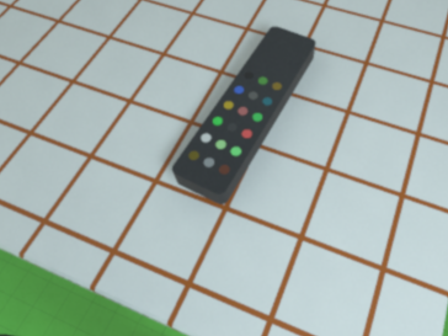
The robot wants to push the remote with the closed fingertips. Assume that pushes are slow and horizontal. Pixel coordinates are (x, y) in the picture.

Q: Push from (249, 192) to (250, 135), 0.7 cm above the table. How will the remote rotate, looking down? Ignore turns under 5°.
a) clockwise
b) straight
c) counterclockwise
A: a
